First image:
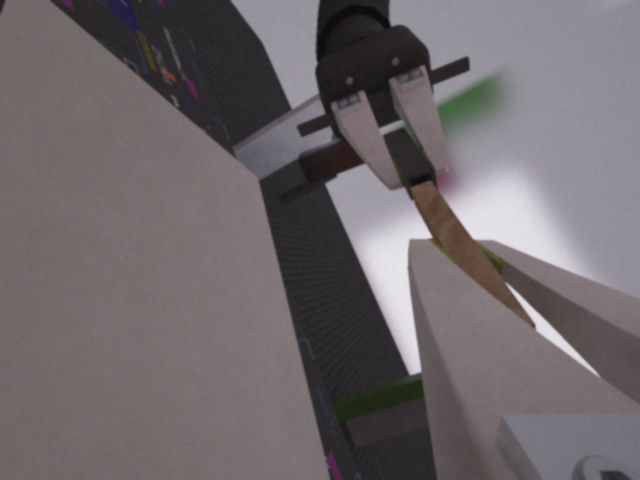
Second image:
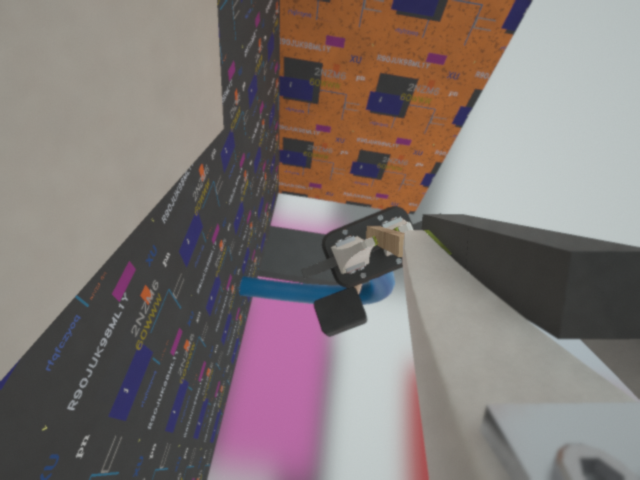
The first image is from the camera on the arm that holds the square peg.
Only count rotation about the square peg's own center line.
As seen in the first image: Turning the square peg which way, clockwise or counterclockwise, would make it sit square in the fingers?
clockwise

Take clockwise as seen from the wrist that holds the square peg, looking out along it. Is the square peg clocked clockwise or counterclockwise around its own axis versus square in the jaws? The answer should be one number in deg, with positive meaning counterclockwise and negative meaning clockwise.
23

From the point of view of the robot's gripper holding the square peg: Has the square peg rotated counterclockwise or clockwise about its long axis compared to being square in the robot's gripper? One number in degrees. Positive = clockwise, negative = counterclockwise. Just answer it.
-23
